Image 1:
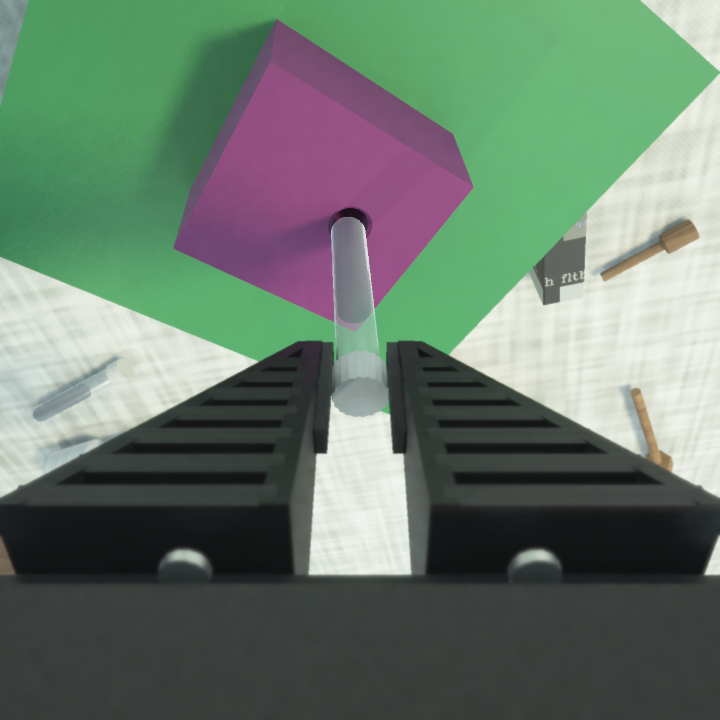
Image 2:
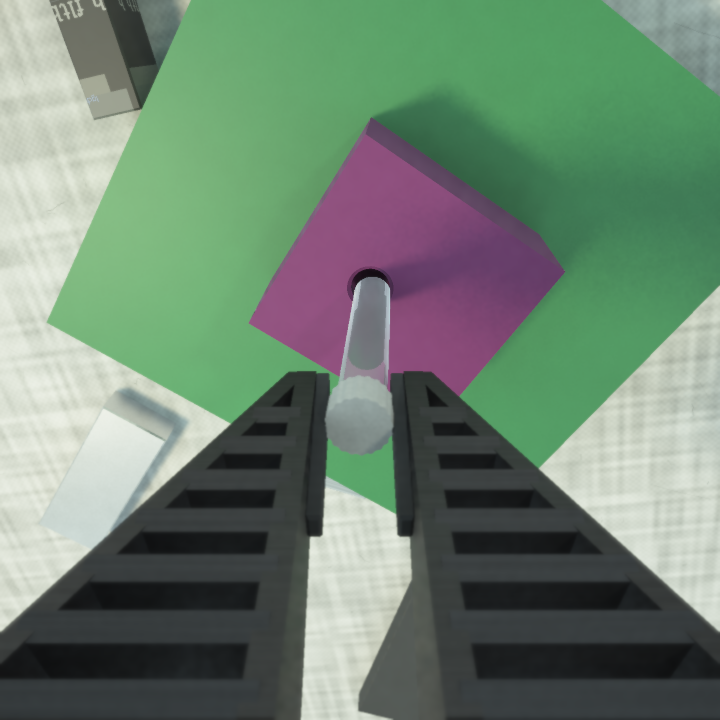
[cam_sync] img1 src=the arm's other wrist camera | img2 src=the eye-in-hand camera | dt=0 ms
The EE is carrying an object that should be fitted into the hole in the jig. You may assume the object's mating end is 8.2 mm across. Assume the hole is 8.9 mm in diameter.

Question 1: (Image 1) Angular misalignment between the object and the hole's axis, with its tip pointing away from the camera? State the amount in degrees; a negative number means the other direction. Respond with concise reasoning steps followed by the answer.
Tip at (348, 230)
50 mm back along its center line: (359, 377)
If it were straight, that would be at (359, 377)
The difference has a component of 0.0 px closer to the camera
At about 3.96 px/mm, that's 0.0 / 3.96 = 0.0 mm
Its tail end leans asin(0.0 / 50) = 0° that way
=> 0

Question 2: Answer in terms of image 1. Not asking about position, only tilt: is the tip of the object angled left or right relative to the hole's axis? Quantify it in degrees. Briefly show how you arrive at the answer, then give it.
Tip at (348, 230)
50 mm back along its center line: (359, 377)
If it were straight, that would be at (359, 377)
The difference has a component of 0.0 px left
At about 5.54 px/mm, that's 0.0 / 5.54 = 0.0 mm
Its tail end leans asin(0.0 / 50) = 0° that way
=> 0 deg

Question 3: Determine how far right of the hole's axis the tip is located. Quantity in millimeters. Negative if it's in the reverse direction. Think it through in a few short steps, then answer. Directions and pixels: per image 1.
Tip at (348, 230), hole at (350, 226)
Gap along the axis ≈ 2.1 mm
Pushed straight in, it lands at (347, 225)
Its miss has a component of 2.6 px left
Scale that way ≈ 4.16 px/mm
Offset = 2.6 / 4.16 = 0.6 mm
=> -0.6
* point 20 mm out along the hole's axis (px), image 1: (354, 274)
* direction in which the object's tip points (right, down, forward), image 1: [-0.05, -0.68, 0.73]
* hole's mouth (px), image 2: (370, 288)
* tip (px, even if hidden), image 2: (372, 292)
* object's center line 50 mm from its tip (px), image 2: (360, 408)
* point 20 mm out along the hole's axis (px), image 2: (366, 324)
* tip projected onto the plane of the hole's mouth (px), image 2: (372, 289)

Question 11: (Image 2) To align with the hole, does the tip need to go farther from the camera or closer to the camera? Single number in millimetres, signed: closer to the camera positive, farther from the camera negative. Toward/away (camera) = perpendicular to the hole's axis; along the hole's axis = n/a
0.1
